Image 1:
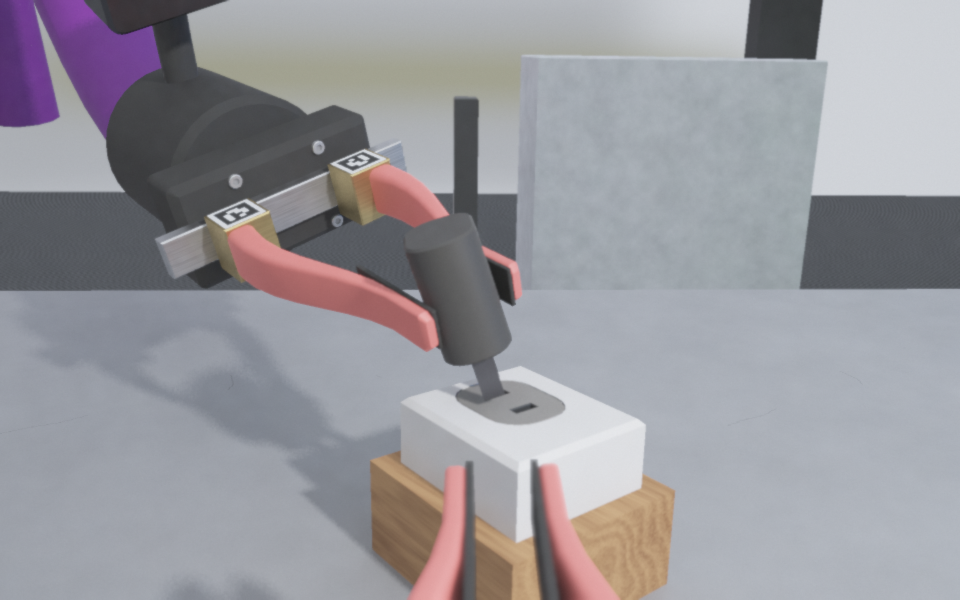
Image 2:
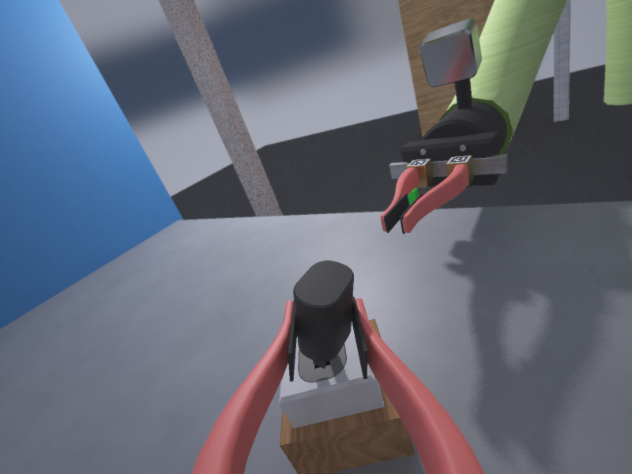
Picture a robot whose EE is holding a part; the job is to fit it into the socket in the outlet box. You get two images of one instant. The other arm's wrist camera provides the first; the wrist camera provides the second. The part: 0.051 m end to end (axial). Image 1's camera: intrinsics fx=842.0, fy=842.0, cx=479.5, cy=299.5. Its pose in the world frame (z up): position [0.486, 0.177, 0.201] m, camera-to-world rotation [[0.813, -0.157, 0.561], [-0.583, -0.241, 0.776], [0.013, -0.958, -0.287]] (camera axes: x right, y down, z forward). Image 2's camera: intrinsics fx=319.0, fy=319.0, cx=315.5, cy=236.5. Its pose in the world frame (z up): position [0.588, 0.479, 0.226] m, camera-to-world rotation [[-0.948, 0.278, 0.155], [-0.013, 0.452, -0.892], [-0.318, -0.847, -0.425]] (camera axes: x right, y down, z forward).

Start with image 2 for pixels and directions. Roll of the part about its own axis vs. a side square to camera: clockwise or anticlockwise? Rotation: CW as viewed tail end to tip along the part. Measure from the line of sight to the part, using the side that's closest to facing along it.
clockwise

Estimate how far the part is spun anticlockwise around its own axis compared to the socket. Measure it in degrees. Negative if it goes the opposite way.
-32.4

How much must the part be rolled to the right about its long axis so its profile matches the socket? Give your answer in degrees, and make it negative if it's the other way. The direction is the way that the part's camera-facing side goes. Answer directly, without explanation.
32.4

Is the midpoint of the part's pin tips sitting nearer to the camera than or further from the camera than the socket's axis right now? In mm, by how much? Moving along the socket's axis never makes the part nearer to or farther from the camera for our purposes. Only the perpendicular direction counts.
5.3 mm nearer

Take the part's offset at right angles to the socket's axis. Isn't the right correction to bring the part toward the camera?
No

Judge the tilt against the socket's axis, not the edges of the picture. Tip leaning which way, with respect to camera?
Away from the camera.

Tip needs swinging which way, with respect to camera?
Toward the camera.

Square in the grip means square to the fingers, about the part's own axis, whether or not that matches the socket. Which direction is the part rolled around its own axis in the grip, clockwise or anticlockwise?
clockwise

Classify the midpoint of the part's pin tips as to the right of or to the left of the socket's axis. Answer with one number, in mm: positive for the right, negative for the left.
1.6

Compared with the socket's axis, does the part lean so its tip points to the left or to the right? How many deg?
13.7° left

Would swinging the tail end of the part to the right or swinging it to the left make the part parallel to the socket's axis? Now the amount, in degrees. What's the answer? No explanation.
13.7° left
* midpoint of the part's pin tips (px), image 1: [492, 388]
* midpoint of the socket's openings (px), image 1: [509, 401]
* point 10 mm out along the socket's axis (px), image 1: [510, 369]
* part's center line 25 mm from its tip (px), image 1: [466, 313]
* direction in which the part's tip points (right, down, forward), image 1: [0.30, 0.89, 0.33]
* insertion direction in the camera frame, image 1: [-0.01, 0.96, 0.29]
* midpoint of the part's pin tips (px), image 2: [325, 355]
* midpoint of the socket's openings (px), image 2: [321, 354]
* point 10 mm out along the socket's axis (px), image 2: [315, 340]
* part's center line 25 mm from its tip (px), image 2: [324, 322]
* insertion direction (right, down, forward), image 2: [0.32, 0.85, 0.43]
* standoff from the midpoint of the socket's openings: 3.2 mm
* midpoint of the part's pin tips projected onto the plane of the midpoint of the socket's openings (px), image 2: [327, 359]
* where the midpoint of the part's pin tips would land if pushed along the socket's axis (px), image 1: [492, 398]

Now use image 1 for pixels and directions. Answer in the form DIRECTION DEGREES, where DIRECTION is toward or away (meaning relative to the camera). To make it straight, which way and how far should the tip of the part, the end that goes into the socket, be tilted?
toward 4.4

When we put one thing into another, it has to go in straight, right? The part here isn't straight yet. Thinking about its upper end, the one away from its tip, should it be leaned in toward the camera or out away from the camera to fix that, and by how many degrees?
Out away from the camera, 4.4 degrees.

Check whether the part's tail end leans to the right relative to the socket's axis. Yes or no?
no

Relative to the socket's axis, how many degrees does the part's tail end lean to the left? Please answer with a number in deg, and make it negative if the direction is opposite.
18.2
